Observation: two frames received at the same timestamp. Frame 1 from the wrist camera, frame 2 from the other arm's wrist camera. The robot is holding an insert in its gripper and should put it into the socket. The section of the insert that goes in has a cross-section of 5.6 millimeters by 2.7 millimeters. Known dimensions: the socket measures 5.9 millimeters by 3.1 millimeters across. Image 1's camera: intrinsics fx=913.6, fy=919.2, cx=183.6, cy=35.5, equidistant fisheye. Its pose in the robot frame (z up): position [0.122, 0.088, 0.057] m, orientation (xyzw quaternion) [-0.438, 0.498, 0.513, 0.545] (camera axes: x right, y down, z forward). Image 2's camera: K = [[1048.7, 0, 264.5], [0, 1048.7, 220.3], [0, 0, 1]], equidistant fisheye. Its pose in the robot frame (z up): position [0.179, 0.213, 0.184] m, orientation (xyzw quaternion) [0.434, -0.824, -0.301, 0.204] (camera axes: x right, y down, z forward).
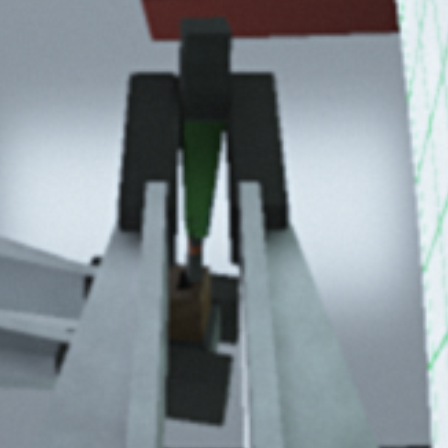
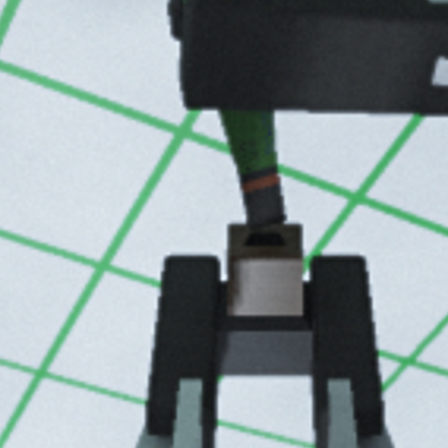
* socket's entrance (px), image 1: [185, 281]
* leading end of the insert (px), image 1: [194, 275]
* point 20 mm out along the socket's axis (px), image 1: [181, 198]
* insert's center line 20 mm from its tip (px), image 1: [198, 182]
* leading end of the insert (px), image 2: [266, 221]
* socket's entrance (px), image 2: [265, 239]
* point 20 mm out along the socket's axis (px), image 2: [265, 118]
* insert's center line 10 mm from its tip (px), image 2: [254, 161]
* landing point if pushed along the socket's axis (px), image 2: [265, 231]
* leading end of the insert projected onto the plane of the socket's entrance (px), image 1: [194, 282]
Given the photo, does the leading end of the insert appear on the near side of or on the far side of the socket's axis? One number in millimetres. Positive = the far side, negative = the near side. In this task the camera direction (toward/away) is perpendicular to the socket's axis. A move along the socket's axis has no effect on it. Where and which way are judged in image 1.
-0.5
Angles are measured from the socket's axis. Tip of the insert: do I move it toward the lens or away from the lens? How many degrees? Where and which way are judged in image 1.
Away from the lens, 8°
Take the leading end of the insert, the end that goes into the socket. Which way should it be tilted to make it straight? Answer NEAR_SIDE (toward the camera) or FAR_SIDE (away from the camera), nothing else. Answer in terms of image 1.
FAR_SIDE
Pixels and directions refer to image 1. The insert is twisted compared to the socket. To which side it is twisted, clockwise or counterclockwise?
Counterclockwise
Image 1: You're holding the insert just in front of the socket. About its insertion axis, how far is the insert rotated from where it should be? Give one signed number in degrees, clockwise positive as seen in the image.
-16°
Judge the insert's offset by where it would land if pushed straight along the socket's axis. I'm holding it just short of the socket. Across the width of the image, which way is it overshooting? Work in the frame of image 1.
To the right.
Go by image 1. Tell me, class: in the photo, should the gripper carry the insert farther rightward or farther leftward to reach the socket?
It should carry it farther leftward.
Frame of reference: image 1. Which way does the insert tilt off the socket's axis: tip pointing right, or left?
left
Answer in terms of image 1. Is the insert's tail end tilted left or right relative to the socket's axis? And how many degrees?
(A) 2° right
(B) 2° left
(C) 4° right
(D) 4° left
C
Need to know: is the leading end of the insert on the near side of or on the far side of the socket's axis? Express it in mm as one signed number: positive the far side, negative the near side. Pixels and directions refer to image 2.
+1.7
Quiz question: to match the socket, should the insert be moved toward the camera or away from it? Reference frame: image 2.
Toward it
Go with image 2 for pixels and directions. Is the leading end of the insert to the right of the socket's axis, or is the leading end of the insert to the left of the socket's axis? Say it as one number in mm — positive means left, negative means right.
-0.1
